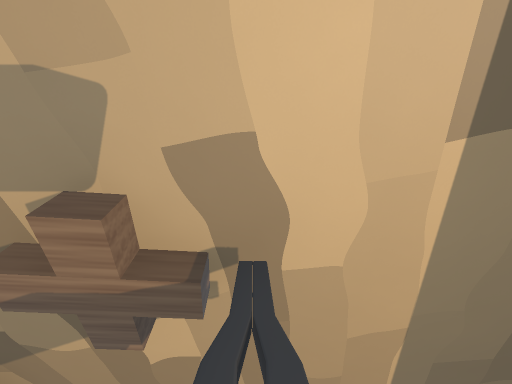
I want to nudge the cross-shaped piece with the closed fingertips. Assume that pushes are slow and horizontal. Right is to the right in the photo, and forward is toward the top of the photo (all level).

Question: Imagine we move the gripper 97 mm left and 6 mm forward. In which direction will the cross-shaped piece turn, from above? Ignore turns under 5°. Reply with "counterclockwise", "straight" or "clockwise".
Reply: counterclockwise

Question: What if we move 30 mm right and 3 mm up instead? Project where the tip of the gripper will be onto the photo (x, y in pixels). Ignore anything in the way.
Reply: (314, 275)
